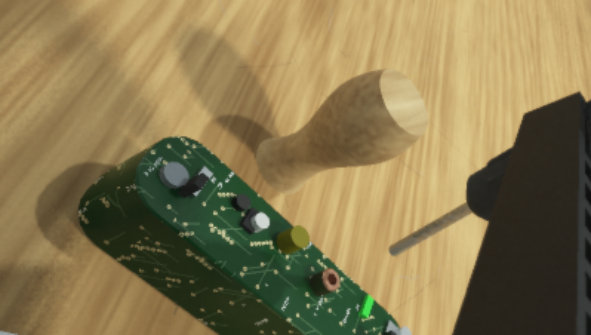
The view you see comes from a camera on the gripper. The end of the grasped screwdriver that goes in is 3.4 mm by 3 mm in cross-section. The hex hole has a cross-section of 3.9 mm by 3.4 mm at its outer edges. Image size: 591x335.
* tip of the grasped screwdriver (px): x=392, y=251
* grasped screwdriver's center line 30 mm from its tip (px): x=471, y=206
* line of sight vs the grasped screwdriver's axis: 51.2°
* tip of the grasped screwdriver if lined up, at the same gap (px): x=382, y=257
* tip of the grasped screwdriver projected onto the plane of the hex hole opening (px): x=342, y=272
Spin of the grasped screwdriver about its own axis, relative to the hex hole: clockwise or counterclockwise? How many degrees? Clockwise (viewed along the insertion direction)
Can't tell exactly from this view: probably between 31.0° clockwise and 10.0° counterclockwise. A closer look or another angle would help.
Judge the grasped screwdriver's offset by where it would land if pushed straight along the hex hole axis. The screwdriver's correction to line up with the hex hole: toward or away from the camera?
Toward
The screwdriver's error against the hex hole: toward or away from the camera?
Away
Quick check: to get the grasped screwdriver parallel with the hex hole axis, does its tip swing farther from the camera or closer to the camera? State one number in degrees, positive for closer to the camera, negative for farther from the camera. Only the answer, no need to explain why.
3.8
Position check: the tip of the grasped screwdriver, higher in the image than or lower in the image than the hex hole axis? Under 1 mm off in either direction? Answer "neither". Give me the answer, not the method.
neither
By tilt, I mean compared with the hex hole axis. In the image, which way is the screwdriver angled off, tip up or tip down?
Tip down
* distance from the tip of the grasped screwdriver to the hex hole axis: 5.1 mm
